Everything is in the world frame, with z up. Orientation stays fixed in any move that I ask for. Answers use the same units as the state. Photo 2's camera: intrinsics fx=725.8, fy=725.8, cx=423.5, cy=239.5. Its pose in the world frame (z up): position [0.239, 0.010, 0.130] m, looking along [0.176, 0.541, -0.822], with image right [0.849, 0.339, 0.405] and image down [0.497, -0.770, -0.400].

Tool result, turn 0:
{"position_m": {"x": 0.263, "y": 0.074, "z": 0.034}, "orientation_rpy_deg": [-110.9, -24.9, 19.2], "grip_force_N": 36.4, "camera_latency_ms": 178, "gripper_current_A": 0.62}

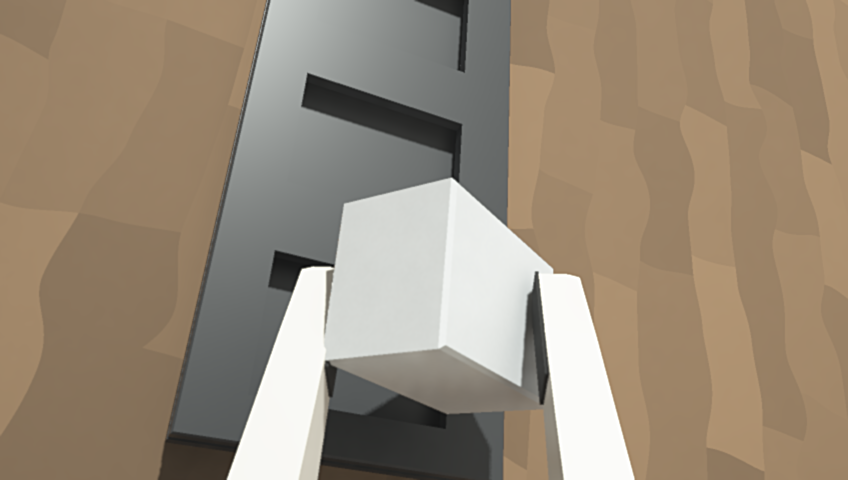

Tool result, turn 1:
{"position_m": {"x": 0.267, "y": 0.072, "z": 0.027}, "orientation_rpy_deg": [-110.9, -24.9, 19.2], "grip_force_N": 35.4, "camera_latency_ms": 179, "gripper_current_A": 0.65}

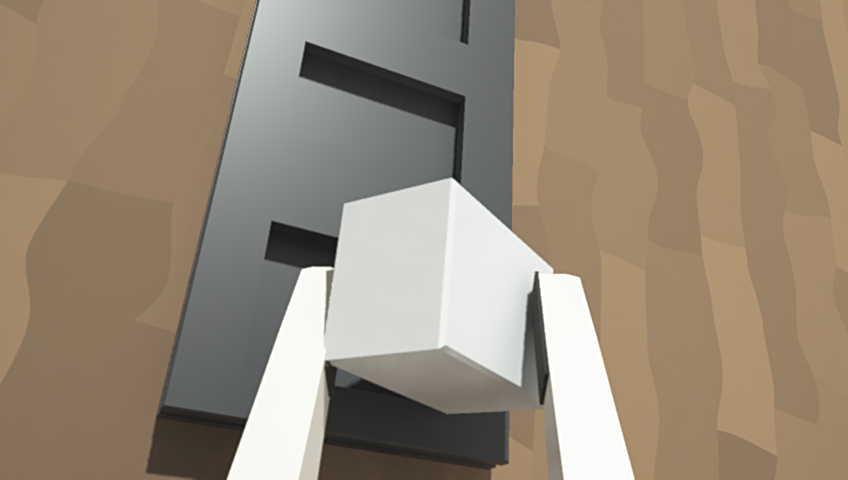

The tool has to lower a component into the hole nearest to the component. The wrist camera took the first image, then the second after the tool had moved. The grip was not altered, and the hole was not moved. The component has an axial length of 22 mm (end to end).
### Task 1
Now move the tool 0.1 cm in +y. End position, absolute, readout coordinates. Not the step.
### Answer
{"x": 0.267, "y": 0.073, "z": 0.027}
